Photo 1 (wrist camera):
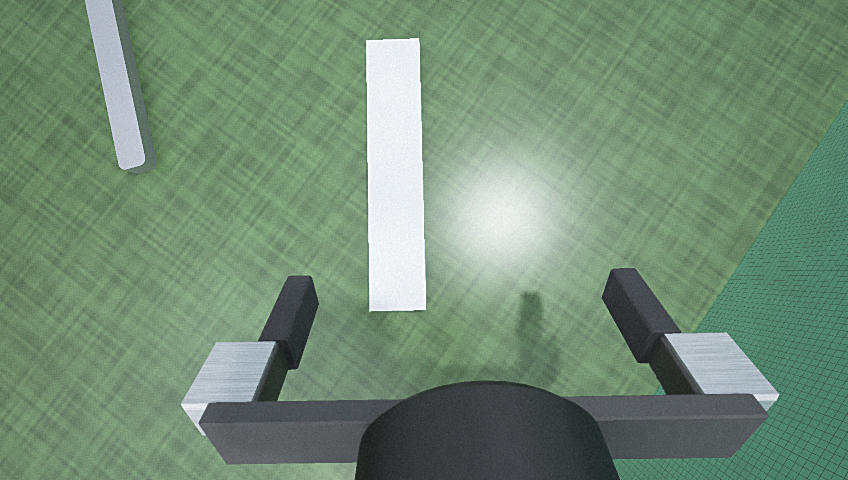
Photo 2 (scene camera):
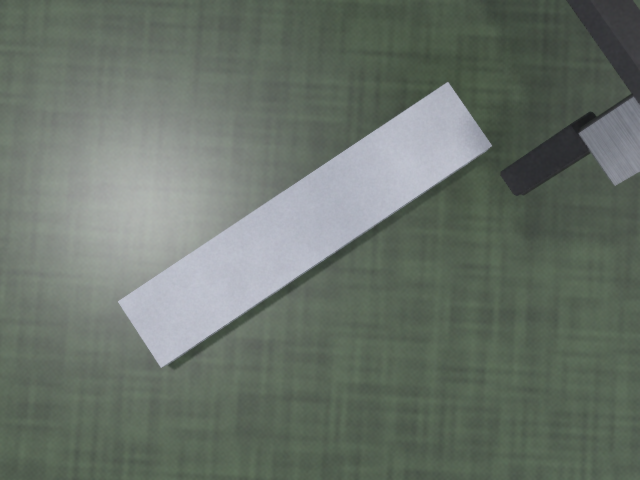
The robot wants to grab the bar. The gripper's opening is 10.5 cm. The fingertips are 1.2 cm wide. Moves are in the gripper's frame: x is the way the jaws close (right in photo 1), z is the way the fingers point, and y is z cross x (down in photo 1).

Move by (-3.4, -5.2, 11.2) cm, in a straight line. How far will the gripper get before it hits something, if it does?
All the way

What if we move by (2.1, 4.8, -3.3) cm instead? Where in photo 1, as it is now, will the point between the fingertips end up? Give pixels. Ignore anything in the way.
(521, 447)

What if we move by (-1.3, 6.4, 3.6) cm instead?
(427, 330)

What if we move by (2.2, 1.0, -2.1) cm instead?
(529, 349)

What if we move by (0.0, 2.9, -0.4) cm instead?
(458, 347)

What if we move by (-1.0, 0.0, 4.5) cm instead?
(430, 221)

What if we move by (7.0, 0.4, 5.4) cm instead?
(595, 214)

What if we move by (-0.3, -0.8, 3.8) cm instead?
(446, 214)
